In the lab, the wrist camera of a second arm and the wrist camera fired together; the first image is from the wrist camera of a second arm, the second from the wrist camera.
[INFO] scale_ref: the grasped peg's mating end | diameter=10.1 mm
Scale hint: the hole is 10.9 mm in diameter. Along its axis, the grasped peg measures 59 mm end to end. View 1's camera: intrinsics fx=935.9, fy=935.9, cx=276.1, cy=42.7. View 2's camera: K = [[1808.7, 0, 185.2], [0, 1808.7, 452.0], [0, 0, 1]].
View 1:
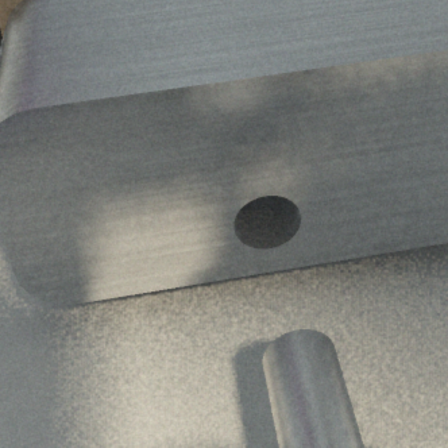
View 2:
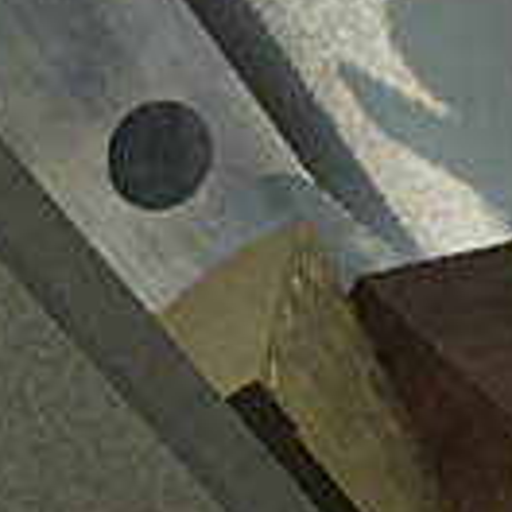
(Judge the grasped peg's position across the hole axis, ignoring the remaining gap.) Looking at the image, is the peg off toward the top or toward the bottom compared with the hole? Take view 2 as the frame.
It's off toward the top of the image.
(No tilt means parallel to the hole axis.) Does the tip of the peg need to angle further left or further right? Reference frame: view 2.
Further left
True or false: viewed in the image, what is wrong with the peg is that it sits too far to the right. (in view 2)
True
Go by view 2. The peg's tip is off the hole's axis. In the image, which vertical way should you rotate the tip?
Down
